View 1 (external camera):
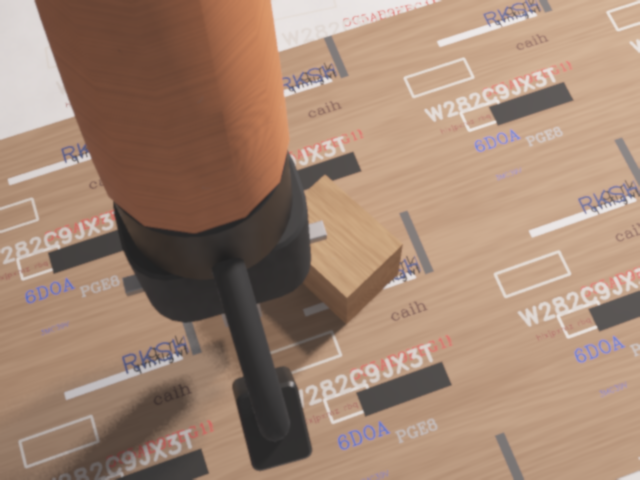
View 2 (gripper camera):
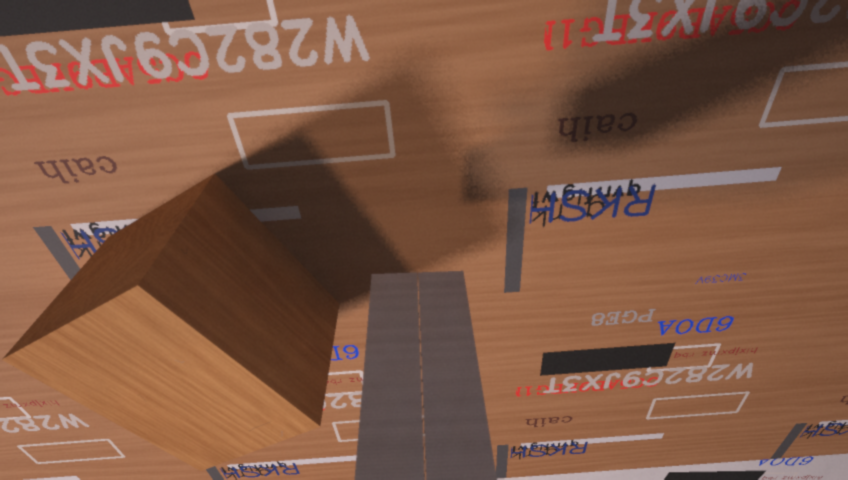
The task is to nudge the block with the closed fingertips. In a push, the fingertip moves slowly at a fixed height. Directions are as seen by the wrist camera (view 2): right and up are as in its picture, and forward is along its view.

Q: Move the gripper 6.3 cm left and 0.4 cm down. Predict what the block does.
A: It slides, and turns counterclockwise by about 35° (seen from above).

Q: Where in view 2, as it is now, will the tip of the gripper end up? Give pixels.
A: (166, 311)

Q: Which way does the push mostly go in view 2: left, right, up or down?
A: left

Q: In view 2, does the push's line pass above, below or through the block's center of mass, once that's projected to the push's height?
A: Above it

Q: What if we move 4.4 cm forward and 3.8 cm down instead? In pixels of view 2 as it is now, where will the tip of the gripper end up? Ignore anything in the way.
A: (420, 392)

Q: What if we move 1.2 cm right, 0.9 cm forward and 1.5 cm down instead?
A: (465, 347)
